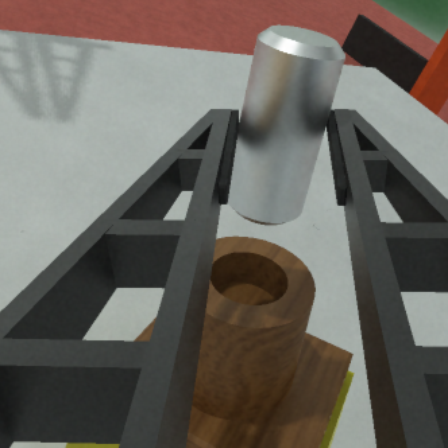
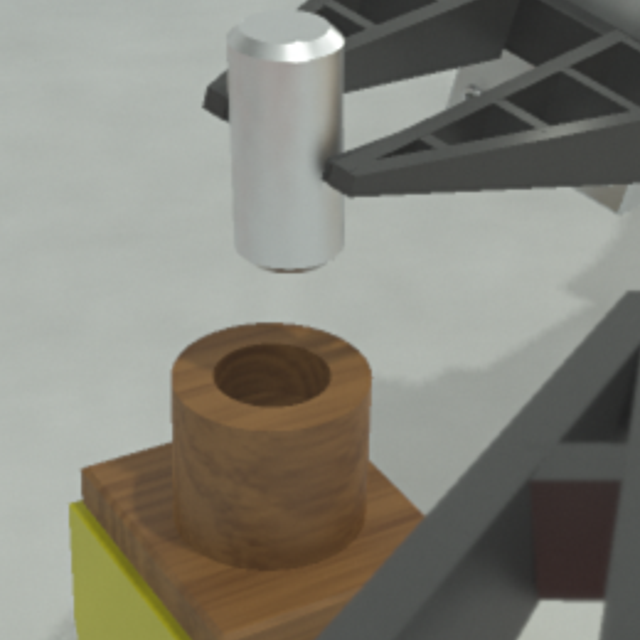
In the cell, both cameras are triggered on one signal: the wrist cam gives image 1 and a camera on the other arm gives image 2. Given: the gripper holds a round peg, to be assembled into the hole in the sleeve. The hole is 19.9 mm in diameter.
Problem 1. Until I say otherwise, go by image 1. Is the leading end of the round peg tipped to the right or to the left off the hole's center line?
left

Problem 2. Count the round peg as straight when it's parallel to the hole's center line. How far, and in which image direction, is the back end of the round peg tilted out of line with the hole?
2° to the right

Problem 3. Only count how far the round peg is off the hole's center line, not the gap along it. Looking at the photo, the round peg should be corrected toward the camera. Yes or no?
No

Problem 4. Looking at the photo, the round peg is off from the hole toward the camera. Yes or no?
Yes

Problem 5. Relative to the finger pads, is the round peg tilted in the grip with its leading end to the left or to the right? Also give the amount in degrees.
left, 12°
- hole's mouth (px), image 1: (249, 276)
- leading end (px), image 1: (261, 207)
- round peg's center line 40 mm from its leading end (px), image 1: (303, 37)
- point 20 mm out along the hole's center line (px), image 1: (262, 209)
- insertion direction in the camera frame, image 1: [-0.17, 0.91, 0.38]
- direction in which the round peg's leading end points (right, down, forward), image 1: [-0.21, 0.90, 0.38]
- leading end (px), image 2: (289, 253)
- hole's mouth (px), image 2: (272, 374)
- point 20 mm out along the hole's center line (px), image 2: (273, 274)
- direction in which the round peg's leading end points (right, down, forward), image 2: [-0.09, 0.85, 0.51]
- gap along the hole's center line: 22.6 mm
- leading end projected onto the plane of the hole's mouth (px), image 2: (287, 366)
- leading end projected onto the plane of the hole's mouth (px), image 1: (246, 286)
